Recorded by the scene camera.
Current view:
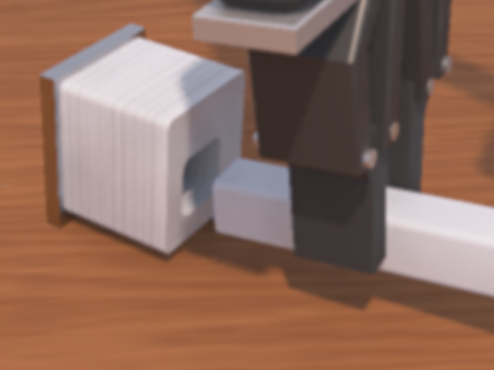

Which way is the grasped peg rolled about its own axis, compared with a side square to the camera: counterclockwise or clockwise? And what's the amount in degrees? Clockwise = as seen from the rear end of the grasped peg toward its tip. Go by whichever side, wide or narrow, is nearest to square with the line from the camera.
34 deg counterclockwise

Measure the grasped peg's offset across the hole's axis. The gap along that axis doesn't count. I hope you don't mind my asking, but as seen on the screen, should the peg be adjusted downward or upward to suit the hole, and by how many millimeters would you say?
Upward, 2 mm

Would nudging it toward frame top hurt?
No

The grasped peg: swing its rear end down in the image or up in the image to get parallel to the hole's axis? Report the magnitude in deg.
8 deg down

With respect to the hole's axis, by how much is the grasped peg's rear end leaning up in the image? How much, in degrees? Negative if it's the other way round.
8

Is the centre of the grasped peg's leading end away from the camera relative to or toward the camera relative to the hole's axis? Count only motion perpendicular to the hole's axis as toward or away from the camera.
Away

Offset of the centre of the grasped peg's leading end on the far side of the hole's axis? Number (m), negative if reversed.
0.004
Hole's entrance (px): (201, 176)
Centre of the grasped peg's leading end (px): (226, 194)
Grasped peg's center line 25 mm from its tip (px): (305, 211)
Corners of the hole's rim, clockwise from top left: (183, 162), (221, 133), (218, 190), (181, 220)
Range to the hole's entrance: 32.1 cm
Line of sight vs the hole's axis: 63 deg
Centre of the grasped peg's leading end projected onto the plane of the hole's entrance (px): (204, 185)
